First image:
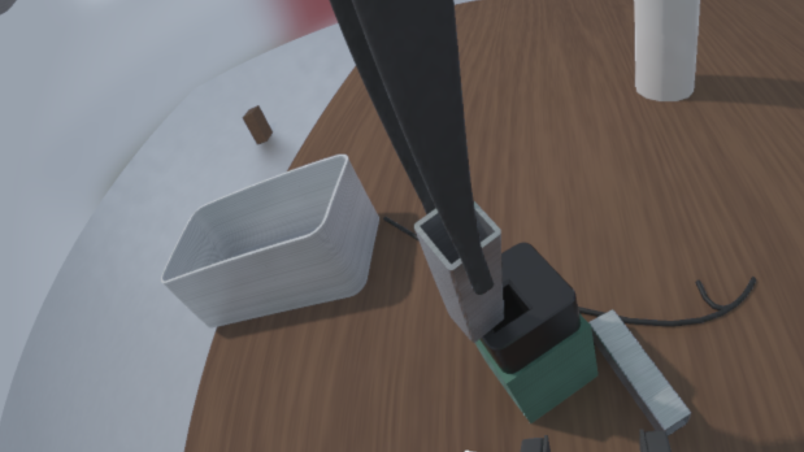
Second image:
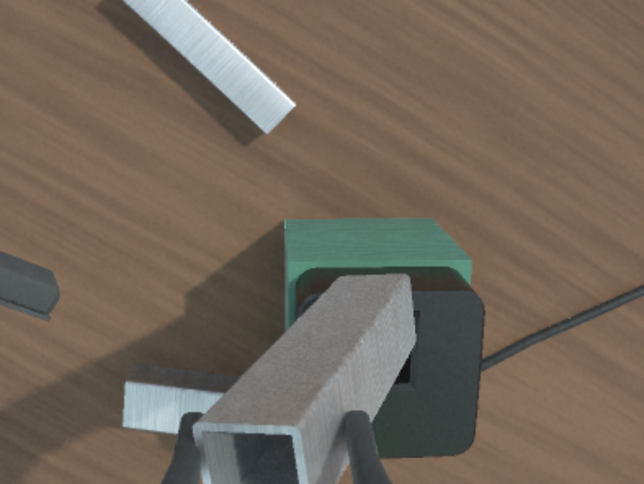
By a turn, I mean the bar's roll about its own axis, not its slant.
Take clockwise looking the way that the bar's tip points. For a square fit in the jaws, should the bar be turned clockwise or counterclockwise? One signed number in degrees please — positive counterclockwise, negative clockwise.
-8
